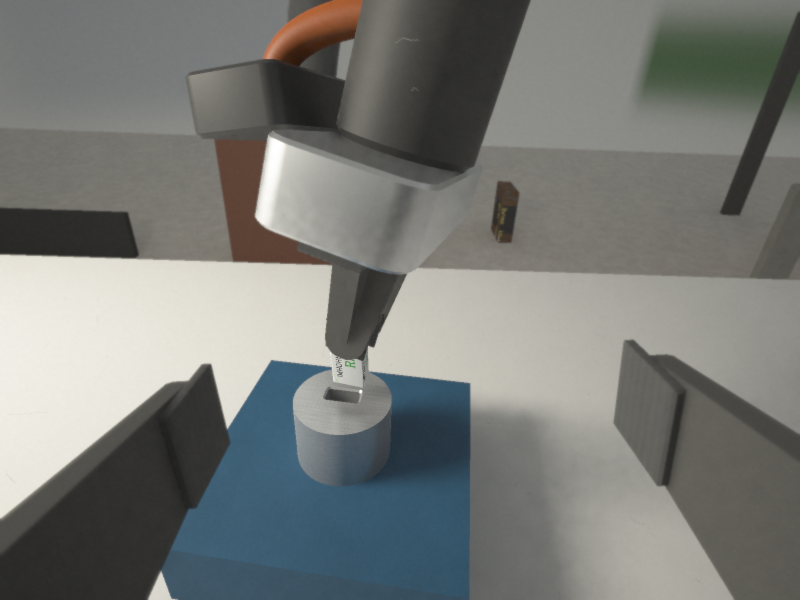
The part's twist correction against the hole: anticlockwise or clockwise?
The twist correction is anticlockwise.
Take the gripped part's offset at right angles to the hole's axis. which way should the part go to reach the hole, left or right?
left
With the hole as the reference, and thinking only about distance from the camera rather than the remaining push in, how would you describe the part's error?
Closer to the camera than the target
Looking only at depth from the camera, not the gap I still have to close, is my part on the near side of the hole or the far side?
It's on the near side.
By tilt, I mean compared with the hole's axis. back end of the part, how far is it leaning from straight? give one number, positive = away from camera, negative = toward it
-10°
